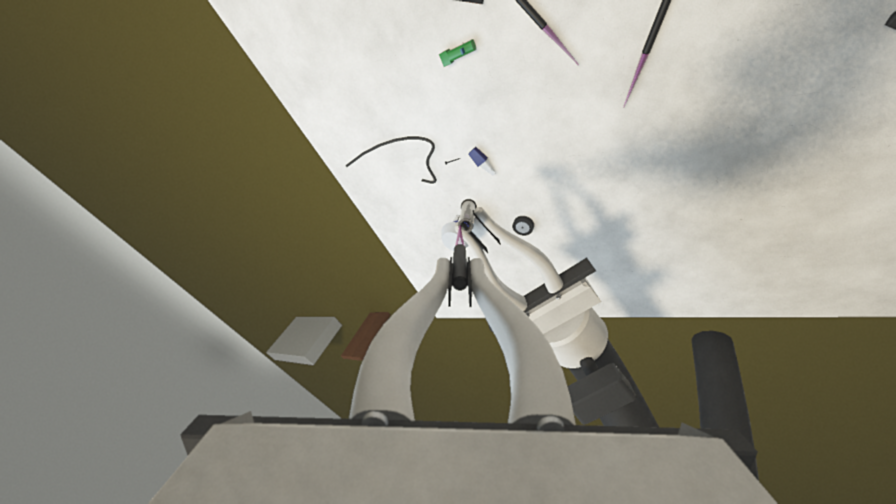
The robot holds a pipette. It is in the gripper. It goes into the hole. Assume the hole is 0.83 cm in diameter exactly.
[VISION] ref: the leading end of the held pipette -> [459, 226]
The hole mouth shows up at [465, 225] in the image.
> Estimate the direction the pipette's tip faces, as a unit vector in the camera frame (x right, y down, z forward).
[0.03, -0.34, 0.94]
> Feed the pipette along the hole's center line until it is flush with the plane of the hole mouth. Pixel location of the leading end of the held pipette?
[459, 226]
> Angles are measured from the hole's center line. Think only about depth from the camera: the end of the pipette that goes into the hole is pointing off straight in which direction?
Away from the camera
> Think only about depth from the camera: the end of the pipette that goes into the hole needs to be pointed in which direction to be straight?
Toward the camera
